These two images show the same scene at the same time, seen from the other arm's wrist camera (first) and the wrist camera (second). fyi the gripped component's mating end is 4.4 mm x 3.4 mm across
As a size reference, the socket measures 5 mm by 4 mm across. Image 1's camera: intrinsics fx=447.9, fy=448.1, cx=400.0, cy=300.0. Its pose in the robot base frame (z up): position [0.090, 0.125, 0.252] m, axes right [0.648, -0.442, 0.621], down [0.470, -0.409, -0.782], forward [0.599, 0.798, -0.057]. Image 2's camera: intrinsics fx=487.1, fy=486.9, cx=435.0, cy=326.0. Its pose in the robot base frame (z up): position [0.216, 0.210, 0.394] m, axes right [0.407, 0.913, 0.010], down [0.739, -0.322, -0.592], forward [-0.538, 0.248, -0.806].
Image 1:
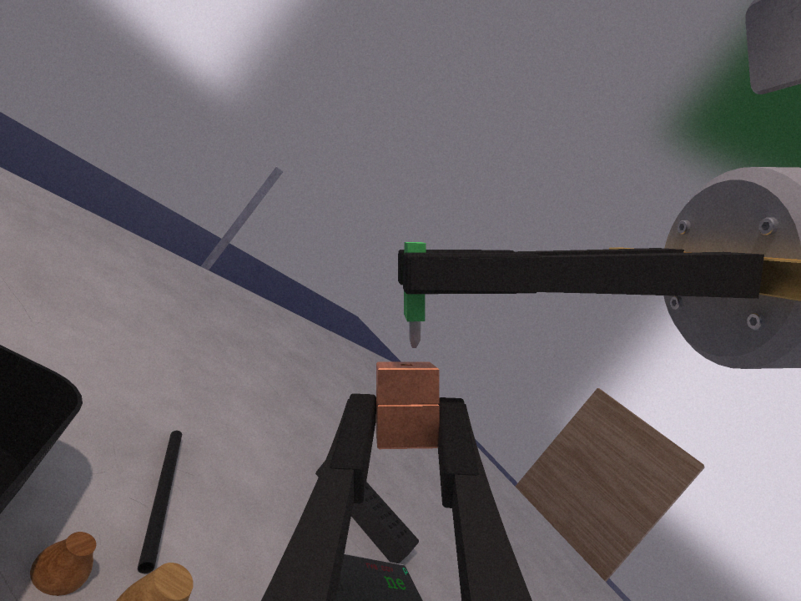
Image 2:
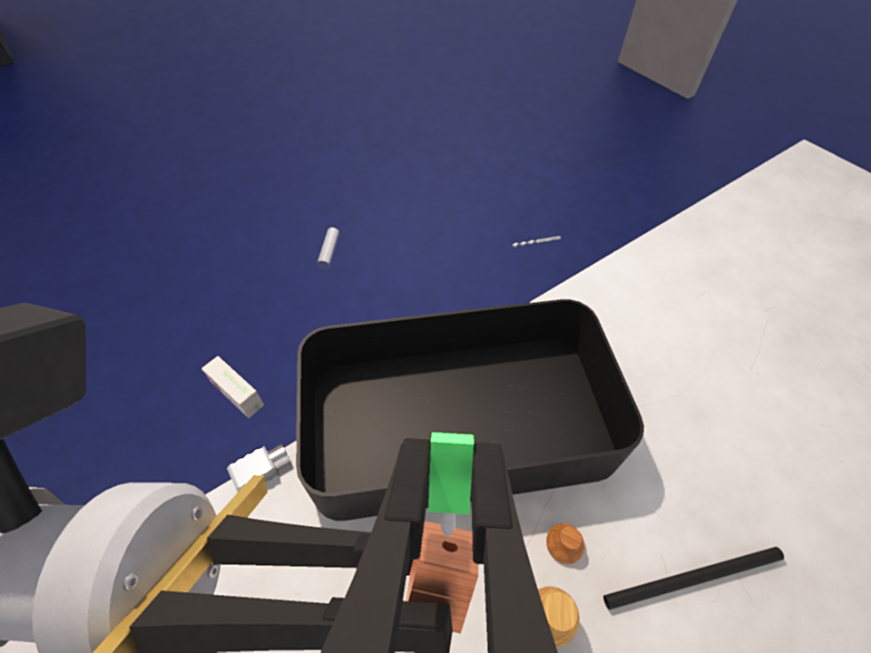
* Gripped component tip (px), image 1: (413, 347)
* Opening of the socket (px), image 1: (406, 364)
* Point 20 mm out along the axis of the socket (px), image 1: (406, 302)
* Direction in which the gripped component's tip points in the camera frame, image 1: [-0.01, 0.99, 0.15]
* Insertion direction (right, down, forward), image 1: [-0.01, 1.00, -0.03]
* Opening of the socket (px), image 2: (449, 545)
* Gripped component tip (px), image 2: (447, 534)
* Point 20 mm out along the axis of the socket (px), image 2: (464, 492)
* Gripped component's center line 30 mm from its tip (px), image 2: (452, 446)
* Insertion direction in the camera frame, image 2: [-0.22, 0.93, 0.28]
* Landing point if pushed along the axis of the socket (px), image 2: (443, 549)
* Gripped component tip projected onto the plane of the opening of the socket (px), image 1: (413, 365)
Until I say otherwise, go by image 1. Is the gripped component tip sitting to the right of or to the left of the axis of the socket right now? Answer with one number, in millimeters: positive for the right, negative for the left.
2.4
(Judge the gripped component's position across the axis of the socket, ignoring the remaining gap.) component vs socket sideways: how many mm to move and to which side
2.4 mm, left
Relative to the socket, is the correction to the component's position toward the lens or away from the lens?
Away from the lens
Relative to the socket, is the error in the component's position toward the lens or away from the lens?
Toward the lens
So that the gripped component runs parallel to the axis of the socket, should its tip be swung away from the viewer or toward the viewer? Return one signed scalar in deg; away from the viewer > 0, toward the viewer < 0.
-11
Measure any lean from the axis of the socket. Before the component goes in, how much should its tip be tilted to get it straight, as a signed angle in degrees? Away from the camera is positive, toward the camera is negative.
-11°
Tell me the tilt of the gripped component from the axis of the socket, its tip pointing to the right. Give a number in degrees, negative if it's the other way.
0
